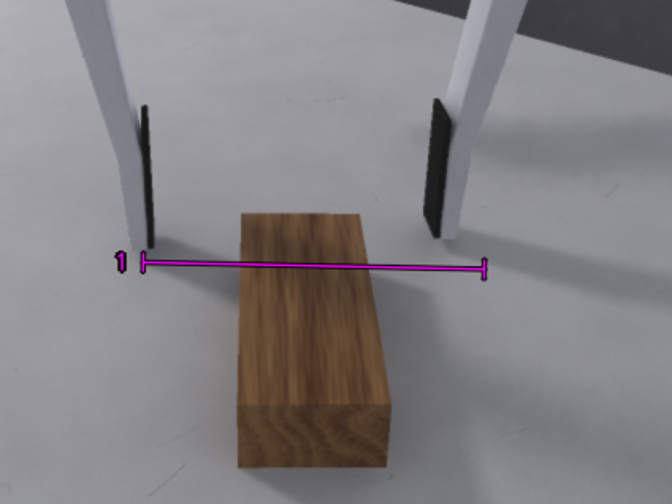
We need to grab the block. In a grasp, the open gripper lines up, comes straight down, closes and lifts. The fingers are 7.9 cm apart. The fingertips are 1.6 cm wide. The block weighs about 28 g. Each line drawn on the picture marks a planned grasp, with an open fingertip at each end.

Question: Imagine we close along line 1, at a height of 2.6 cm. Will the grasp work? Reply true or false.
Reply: false
